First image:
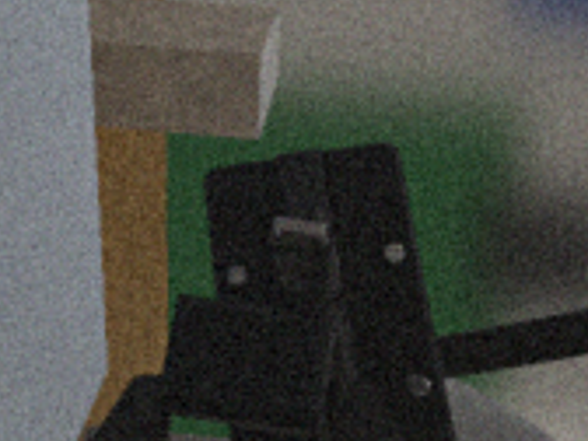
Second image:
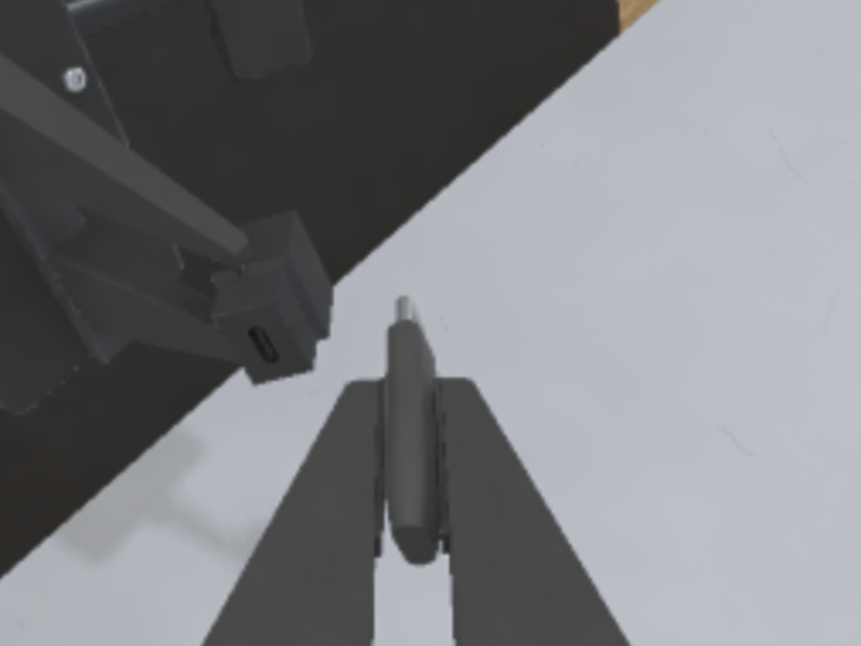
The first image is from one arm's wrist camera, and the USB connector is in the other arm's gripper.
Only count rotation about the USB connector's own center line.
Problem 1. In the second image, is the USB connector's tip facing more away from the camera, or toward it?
Away
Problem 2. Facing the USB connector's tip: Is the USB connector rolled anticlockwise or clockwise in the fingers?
Clockwise
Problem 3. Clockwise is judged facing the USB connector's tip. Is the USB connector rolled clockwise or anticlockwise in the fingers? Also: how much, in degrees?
Clockwise, 19°
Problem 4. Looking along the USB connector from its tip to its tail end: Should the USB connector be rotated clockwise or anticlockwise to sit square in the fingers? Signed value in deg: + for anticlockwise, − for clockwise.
19
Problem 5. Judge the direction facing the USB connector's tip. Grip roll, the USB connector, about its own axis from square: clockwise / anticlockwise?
Clockwise
